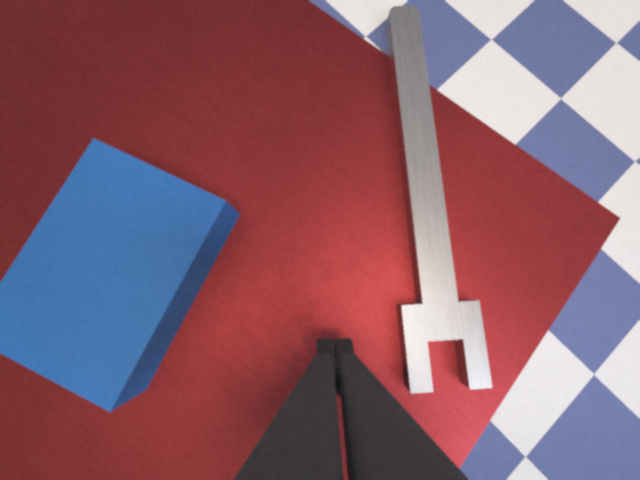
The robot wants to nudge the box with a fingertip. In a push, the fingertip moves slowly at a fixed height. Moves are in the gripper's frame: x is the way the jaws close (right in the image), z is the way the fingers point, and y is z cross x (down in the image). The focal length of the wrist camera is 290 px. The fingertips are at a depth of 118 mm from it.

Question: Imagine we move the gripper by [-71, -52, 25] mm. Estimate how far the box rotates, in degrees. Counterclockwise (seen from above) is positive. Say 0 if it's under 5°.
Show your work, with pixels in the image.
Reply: The push goes from [334, 348] to [169, 211].
In the image, it goes mostly left.
The center of mass is at [120, 267]. Projected to the push's height, it's at [112, 266].
The push's line passes above the center of mass.
Pushing left, above the center of mass, turns it counterclockwise.
Answer: 27
